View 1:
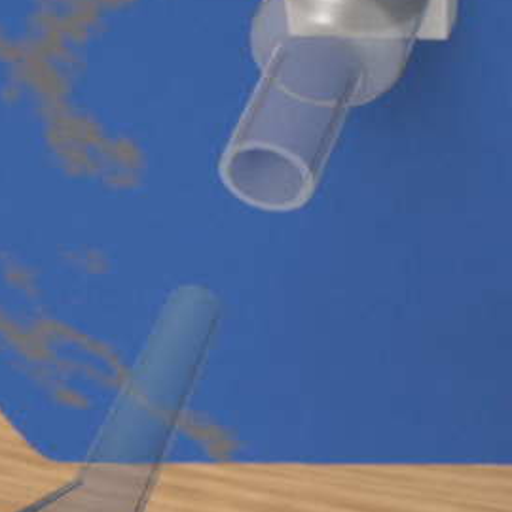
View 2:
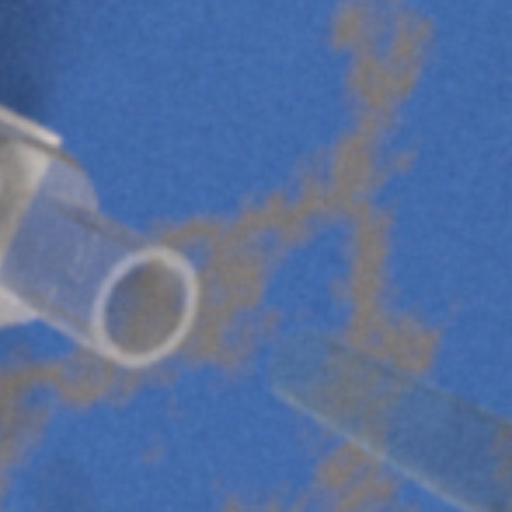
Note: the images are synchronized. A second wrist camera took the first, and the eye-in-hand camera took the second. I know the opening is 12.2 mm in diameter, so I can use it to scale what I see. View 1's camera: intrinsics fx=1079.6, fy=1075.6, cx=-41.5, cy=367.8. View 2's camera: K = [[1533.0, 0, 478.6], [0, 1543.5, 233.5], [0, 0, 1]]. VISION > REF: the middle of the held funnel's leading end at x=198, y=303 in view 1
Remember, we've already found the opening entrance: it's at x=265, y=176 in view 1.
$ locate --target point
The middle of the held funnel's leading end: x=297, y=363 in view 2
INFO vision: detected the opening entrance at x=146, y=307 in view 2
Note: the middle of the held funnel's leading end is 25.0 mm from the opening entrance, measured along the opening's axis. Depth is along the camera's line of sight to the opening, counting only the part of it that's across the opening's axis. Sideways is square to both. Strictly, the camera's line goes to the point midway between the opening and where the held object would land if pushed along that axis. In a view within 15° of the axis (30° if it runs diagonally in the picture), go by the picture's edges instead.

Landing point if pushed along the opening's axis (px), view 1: x=252, y=186
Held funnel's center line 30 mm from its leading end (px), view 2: x=485, y=464
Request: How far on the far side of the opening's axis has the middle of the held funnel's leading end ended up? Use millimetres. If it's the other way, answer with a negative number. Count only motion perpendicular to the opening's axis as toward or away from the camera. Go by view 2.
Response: +2.3
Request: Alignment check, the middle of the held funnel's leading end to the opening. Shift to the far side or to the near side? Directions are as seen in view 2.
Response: Near side
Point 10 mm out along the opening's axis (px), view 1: x=244, y=222
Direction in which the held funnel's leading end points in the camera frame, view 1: [0.45, -0.79, 0.42]
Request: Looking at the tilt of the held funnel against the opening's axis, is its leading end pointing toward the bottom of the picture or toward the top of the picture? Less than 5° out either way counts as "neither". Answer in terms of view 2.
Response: neither
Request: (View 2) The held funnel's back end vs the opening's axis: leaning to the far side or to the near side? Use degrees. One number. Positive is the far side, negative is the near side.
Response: 0.0
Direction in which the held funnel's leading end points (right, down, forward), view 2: [-0.71, -0.29, 0.64]
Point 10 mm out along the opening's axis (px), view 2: x=194, y=334
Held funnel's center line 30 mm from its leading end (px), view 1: x=122, y=465
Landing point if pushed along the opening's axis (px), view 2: x=169, y=294
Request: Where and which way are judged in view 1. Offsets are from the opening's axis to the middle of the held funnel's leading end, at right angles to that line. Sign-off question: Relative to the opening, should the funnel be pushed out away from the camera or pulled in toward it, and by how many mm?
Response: In toward the camera, 3.3 mm
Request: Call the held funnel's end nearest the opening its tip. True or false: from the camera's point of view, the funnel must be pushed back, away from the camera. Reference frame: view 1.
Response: False
